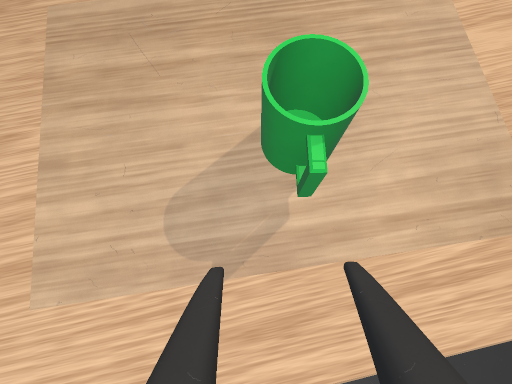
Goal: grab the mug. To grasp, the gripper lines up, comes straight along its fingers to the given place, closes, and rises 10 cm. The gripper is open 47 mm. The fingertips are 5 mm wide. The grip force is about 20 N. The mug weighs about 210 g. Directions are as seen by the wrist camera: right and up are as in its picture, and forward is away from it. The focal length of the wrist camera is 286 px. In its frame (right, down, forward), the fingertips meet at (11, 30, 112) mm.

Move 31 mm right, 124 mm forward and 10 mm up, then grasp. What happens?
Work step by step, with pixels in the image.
Open fingertips: (278, 216) and (335, 214)
Their height above the table: 31 mm
Way in: clear.
Between the pads: nothing. They close 27 mm to the side of it.
Answer: The fingers miss it, and close on air.

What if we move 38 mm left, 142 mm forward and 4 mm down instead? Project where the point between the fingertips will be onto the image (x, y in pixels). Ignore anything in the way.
(225, 229)

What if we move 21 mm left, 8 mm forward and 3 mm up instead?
(232, 255)

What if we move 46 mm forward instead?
(275, 246)

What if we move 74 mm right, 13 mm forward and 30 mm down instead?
(450, 328)

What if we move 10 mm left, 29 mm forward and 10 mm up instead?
(257, 231)
